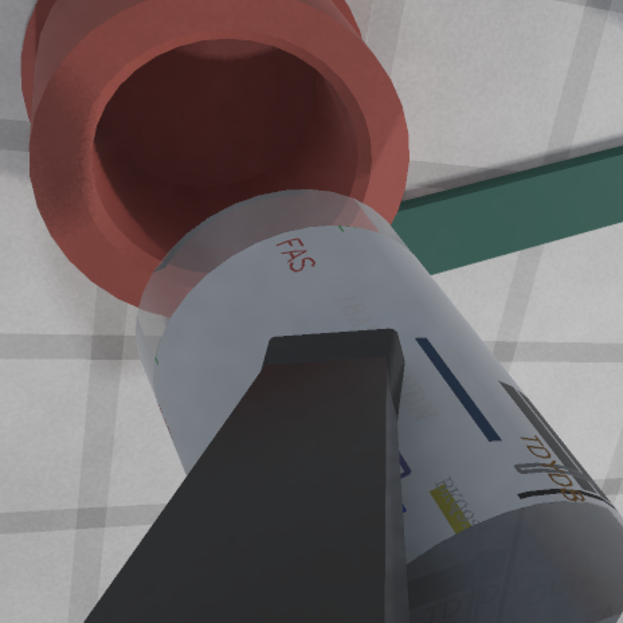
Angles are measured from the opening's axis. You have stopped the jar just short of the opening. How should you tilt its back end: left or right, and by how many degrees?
Left, 8°

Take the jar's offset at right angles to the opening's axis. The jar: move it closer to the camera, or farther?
Closer

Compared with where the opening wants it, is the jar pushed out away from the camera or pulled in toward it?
Pushed out

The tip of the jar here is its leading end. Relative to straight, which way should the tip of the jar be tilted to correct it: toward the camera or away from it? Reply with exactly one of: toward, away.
away

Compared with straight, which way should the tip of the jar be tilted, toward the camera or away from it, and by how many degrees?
Away from the camera, 8°

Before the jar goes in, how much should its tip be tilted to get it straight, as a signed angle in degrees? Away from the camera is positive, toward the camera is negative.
+8°
